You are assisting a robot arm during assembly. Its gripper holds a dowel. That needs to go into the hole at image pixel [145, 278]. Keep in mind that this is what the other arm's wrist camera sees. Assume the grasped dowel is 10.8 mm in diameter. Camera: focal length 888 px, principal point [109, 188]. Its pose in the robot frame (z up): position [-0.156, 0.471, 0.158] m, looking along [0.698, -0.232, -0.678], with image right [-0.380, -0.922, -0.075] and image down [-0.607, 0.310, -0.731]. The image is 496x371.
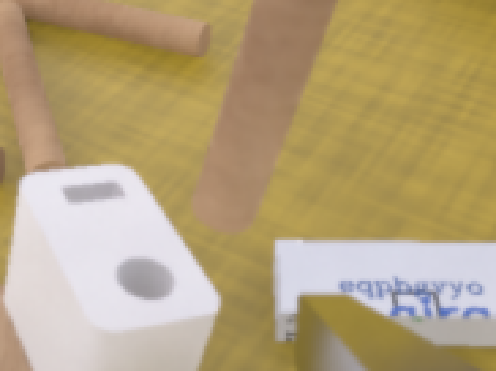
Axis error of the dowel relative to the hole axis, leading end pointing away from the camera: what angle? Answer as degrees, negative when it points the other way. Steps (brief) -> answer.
Leading end at [223, 209]
30 mm back along its center line: [274, 61]
If it were straight, that would be at [274, 50]
The difference has a component of 9.7 px towards the camera
At about 3.06 px/mm, that's 9.7 / 3.06 = 3.2 mm
Its tail end leans asin(3.2 / 30) = 6° that way, so its leading end points away from the camera
So: 6

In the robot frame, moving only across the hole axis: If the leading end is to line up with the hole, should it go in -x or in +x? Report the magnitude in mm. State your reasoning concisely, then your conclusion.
Move right ≈ -9.5 mm, along [-0.60, -0.77, -0.21]
Move away from the camera ≈ 0.2 mm, along [0.80, -0.58, -0.16]
x: -9.5 × -0.6 + 0.2 × 0.8 = 5.9 mm
So: +x, 5.9 mm

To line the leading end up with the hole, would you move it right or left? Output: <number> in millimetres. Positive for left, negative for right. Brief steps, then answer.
Leading end at [223, 209], hole at [145, 278]
Gap along the axis ≈ 19.5 mm
Pushed straight in, it lands at [196, 294]
Its miss has a component of 53.4 px right
Scale that way ≈ 5.61 px/mm
Offset = 53.4 / 5.61 = 9.5 mm
So: 9.5

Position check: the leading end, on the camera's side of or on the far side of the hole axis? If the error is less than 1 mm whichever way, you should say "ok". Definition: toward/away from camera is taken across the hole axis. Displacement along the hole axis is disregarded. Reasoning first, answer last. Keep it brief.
Leading end at [223, 209], hole at [145, 278]
Gap along the axis ≈ 19.5 mm
Pushed straight in, it lands at [196, 294]
Its miss has a component of 0.6 px towards the camera
Scale that way ≈ 3.71 px/mm
Offset = 0.6 / 3.71 = 0.2 mm
So: ok

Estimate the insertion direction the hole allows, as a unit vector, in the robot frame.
[0.00, 0.26, -0.96]

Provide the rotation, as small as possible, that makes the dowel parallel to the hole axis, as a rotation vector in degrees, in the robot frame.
[3, 5, 1]

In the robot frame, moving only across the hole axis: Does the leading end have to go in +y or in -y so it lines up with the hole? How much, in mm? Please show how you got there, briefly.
Move right ≈ -9.5 mm, along [-0.60, -0.77, -0.21]
Move away from the camera ≈ 0.2 mm, along [0.80, -0.58, -0.16]
y: -9.5 × -0.77 + 0.2 × -0.58 = 7.2 mm
So: +y, 7.2 mm

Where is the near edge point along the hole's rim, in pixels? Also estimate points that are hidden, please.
[138, 298]

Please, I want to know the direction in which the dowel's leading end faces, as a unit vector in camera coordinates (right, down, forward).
[-0.15, 0.72, 0.68]

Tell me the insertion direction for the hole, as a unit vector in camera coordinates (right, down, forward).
[-0.17, 0.79, 0.59]

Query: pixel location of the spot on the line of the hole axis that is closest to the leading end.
[168, 192]
